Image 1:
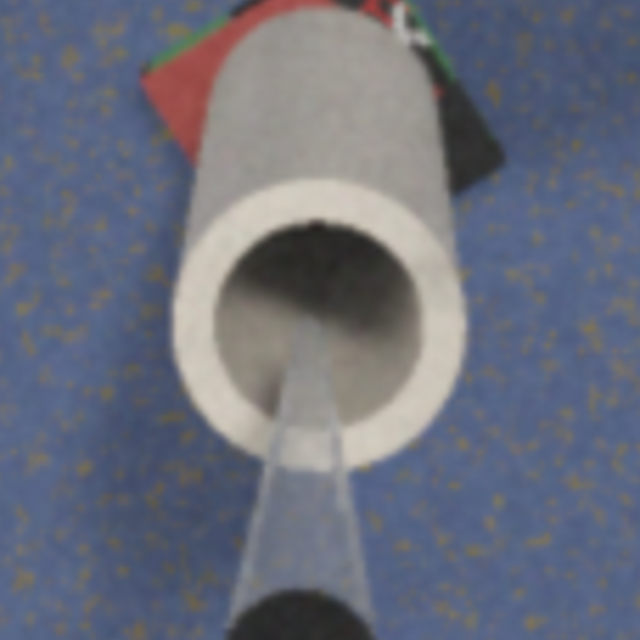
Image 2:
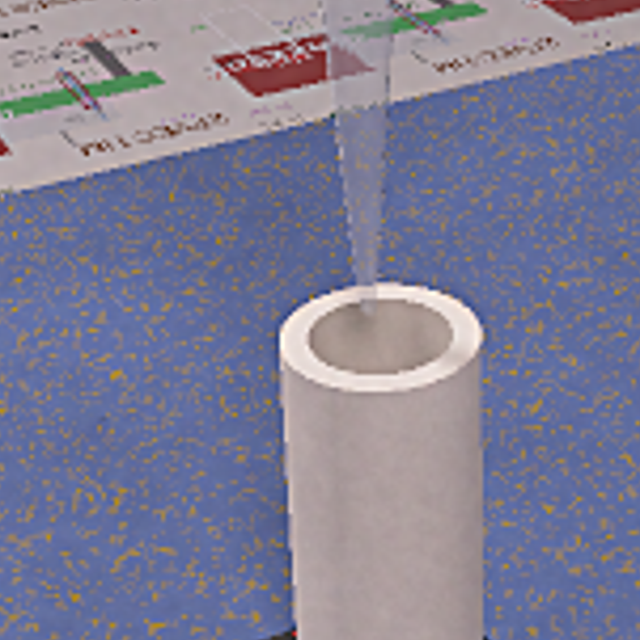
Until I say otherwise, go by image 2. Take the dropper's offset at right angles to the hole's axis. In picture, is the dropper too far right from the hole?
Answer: No
